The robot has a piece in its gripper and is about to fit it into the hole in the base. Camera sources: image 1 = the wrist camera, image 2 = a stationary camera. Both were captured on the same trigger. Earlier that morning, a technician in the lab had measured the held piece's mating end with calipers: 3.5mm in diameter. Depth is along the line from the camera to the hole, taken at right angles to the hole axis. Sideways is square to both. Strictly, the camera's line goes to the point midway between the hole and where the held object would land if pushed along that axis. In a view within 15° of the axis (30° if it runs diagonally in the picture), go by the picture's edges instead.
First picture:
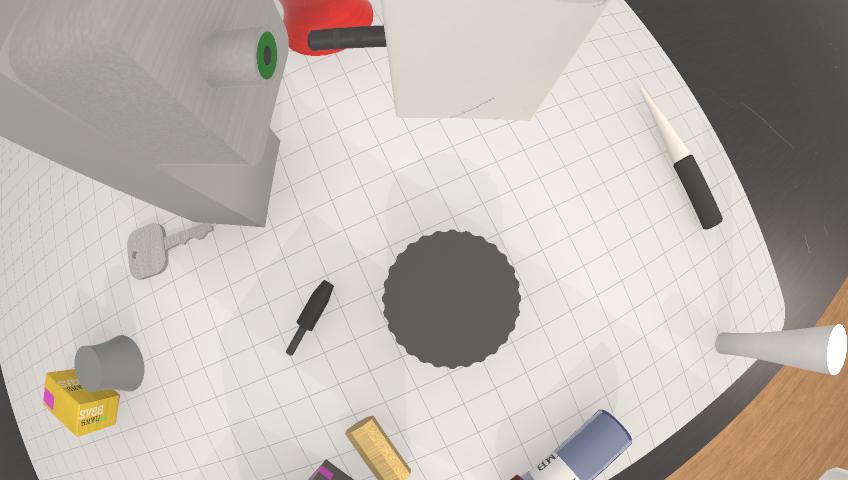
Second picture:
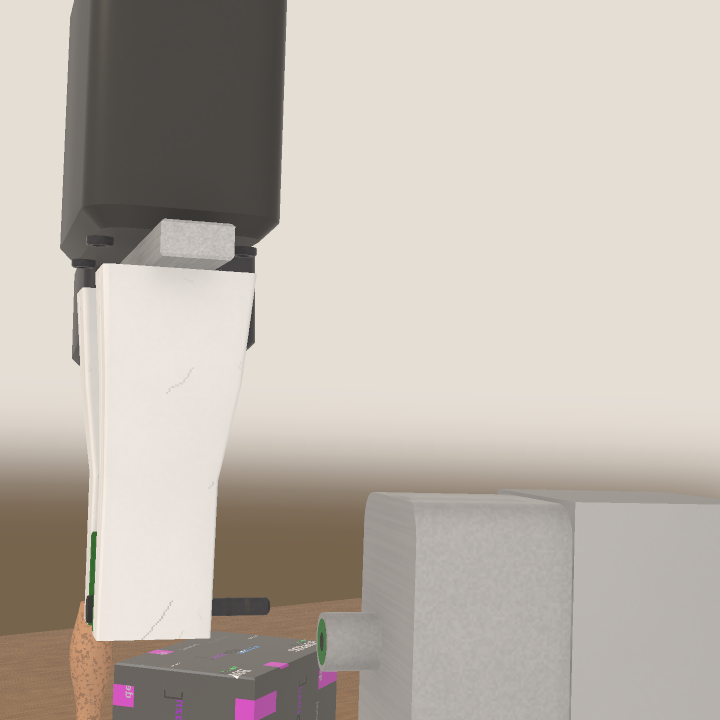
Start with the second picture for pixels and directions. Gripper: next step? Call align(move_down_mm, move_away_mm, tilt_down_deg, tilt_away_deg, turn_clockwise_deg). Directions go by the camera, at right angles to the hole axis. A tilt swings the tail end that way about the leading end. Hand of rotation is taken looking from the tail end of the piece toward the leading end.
align(7.0, -1.3, -1, 5, 0)
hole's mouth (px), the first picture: x=267, y=55
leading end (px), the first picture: x=309, y=40
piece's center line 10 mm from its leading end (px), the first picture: x=371, y=36
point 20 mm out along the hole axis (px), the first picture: x=374, y=53
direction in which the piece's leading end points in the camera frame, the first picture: [-1.00, 0.00, 0.00]
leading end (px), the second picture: x=268, y=606
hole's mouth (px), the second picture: x=321, y=641
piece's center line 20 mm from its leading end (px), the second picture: x=167, y=607
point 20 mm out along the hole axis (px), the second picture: x=220, y=642
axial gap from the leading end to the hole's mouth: 10.5 mm
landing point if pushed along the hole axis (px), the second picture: x=320, y=605
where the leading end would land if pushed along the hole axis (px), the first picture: x=250, y=44
